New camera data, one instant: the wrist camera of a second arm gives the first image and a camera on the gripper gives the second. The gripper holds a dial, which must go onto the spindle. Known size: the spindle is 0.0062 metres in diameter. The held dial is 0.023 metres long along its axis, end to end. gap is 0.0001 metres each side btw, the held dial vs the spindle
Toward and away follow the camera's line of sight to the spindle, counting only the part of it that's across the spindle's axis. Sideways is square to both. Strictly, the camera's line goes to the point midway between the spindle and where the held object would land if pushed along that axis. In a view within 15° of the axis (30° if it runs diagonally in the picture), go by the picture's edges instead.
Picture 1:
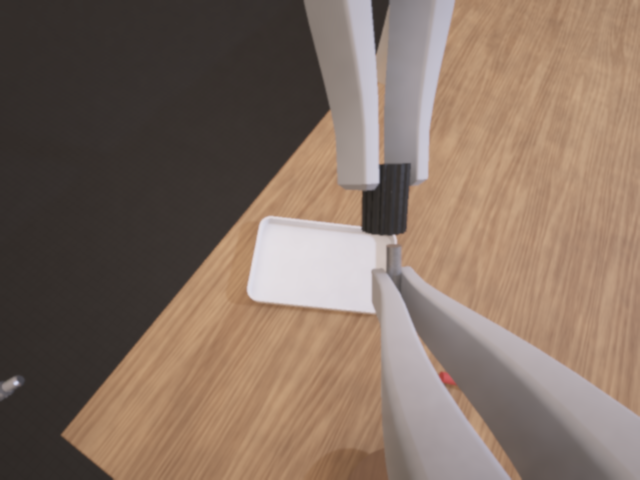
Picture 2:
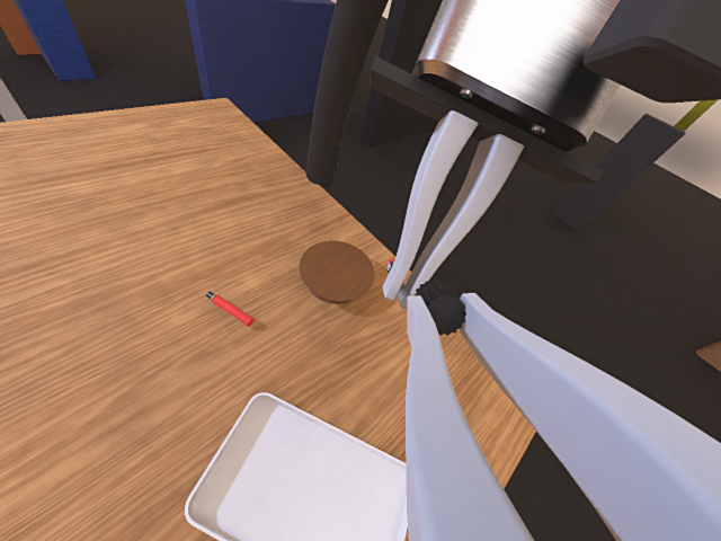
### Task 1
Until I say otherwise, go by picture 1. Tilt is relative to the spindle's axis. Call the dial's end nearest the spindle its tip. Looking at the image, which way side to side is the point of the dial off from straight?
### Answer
Left

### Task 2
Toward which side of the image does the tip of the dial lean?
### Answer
Left

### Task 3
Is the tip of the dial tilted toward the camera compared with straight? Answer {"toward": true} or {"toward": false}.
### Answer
{"toward": false}

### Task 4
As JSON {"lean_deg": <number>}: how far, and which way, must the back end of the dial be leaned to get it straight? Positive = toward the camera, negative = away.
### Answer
{"lean_deg": -2}

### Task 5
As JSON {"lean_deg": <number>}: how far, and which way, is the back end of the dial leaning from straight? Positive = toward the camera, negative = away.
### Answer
{"lean_deg": 2}

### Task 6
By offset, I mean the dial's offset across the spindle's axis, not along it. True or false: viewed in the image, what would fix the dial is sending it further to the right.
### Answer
True

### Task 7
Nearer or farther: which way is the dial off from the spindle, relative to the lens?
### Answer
Nearer

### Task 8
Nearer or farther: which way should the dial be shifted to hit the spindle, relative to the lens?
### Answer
Farther

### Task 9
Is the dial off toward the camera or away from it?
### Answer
toward
